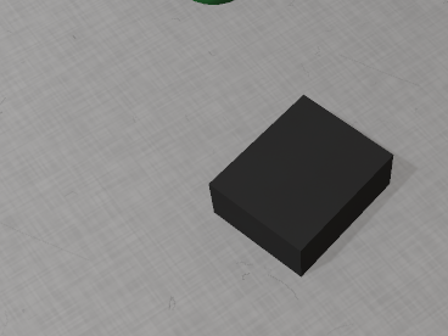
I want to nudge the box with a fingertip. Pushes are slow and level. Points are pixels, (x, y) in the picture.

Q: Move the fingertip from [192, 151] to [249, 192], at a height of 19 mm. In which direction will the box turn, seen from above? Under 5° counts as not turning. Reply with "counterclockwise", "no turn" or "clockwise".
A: counterclockwise
